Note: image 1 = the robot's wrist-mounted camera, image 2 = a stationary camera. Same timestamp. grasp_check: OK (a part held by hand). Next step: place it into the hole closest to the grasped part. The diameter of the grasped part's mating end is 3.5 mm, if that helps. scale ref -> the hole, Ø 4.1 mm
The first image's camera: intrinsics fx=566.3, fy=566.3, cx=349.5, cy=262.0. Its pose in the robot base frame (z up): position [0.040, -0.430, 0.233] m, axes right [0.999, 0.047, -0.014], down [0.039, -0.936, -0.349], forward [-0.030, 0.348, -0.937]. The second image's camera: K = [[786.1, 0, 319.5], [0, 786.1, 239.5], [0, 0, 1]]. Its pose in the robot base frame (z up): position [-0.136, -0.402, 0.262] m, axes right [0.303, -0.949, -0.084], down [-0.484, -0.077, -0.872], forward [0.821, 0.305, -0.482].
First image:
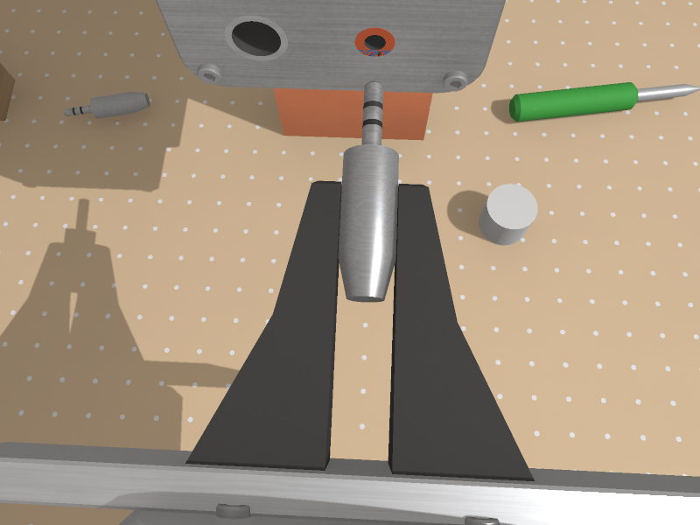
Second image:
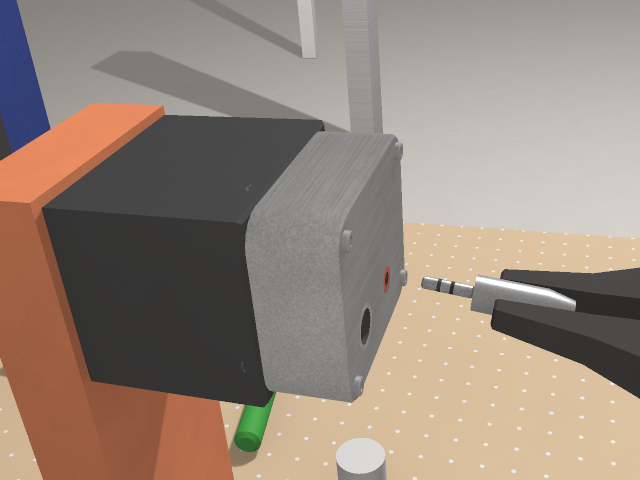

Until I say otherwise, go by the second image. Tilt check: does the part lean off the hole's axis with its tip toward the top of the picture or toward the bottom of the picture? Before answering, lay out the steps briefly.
Tip at x=422, y=281
20 mm back along its center line: x=496, y=297
If it were straight, that would be at x=497, y=288
The difference has a component of 8.4 px toward the bottom of the picture
At about 3.82 px/mm, that's 8.4 / 3.82 = 2.2 mm
Its back end leans asin(2.2 / 20) = 6° that way, so its tip points toward the top of the picture
Answer: up
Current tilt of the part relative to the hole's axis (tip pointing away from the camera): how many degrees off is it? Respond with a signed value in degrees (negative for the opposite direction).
-4
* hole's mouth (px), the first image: x=374, y=42
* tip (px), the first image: x=374, y=84
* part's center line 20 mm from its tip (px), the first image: x=369, y=188
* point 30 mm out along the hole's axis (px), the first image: x=369, y=183
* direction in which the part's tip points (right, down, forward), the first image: [0.05, -0.97, 0.22]
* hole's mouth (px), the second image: x=386, y=279
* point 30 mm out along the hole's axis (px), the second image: x=498, y=289
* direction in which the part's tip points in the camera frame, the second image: [-0.95, -0.19, 0.24]
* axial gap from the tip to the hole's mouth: 9.8 mm
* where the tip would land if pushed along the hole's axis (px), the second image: x=386, y=278
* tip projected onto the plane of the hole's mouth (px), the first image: x=375, y=41
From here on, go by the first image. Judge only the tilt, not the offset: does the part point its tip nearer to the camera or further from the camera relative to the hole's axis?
nearer
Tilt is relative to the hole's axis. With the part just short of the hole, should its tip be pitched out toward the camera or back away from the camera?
Back away from the camera
